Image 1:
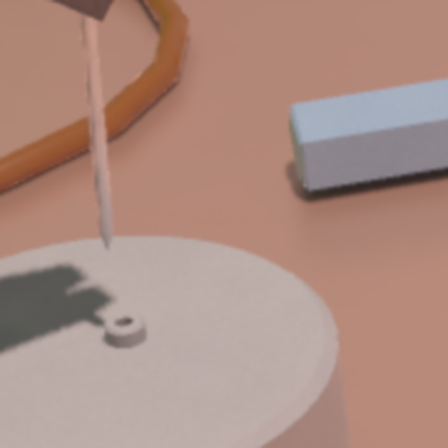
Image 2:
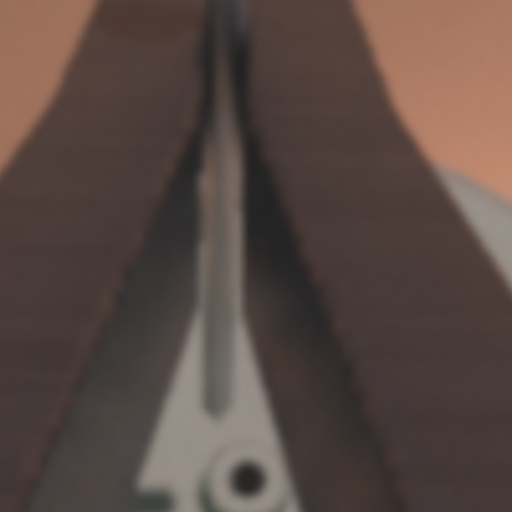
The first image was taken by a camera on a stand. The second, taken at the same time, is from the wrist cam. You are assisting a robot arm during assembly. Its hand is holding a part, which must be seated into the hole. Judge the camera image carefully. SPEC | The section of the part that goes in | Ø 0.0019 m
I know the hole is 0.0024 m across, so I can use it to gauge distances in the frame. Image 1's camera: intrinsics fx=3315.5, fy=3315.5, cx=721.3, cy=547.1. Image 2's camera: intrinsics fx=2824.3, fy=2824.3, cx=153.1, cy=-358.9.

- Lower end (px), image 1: [108, 249]
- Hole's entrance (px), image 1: [123, 321]
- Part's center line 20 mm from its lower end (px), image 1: [95, 111]
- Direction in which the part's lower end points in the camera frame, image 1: [-0.03, 0.82, 0.57]
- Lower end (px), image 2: [216, 420]
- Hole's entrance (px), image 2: [247, 479]
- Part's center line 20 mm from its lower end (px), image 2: [219, 274]
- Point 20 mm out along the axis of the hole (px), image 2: [242, 366]
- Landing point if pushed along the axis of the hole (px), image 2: [219, 473]
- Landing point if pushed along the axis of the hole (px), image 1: [119, 315]
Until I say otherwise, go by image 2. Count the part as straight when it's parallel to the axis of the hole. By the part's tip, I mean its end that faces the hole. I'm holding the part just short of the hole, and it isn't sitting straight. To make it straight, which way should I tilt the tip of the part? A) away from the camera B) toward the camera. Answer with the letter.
A
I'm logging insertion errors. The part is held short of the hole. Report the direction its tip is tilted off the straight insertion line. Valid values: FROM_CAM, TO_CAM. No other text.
TO_CAM
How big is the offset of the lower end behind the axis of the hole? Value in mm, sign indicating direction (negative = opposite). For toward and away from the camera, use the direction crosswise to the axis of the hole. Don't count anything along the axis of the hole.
0.4
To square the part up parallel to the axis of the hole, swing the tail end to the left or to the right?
Left
